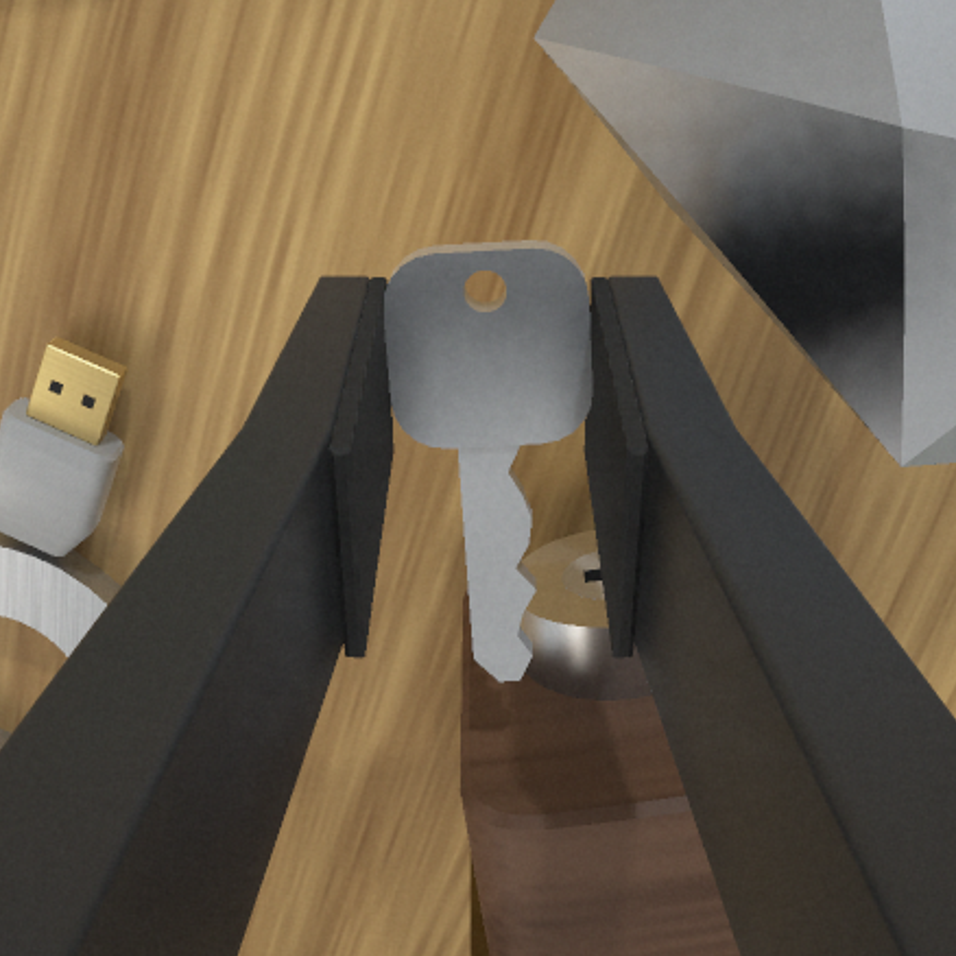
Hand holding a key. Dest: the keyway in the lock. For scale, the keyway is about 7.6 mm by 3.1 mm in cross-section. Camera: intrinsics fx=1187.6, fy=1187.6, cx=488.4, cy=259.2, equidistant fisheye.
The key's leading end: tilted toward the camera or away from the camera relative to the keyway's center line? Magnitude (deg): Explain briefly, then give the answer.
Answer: If it were straight, the key would be seen about 58° from end-on
It's seen about 58° from end-on
Its tail end leans 58 - 58 = 0°
Answer: 0°
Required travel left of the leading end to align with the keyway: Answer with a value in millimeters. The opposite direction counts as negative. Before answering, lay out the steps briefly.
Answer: Leading end at [509, 674], keyway at [615, 573]
Gap along the axis ≈ 0.2 mm
Pushed straight in, it lands at [509, 676]
Its miss has a component of 115.8 px left
Scale that way ≈ 8.8 px/mm
Offset = 115.8 / 8.8 = 13.2 mm
Answer: -13.2
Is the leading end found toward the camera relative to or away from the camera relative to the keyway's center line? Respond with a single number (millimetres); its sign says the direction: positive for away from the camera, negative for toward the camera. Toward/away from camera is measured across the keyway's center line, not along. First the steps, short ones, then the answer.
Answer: Leading end at [509, 674], keyway at [615, 573]
Gap along the axis ≈ 0.2 mm
Pushed straight in, it lands at [509, 676]
Its miss has a component of 90.2 px toward the camera
Scale that way ≈ 4.34 px/mm
Offset = 90.2 / 4.34 = 20.8 mm
Answer: -20.8
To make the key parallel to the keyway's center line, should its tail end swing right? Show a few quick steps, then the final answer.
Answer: Leading end at [509, 674]
30 mm back along its center line: [493, 411]
If it were straight, that would be at [473, 413]
The difference has a component of 19.2 px right
At about 10.34 px/mm, that's 19.2 / 10.34 = 1.9 mm
Its tail end leans asin(1.9 / 30) = 4° that way, so its leading end points left
Answer: no
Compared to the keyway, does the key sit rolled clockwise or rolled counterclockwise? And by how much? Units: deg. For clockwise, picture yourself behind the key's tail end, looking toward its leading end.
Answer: clockwise, 1°
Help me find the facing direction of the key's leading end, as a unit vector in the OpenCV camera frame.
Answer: [0.06, 0.97, 0.22]
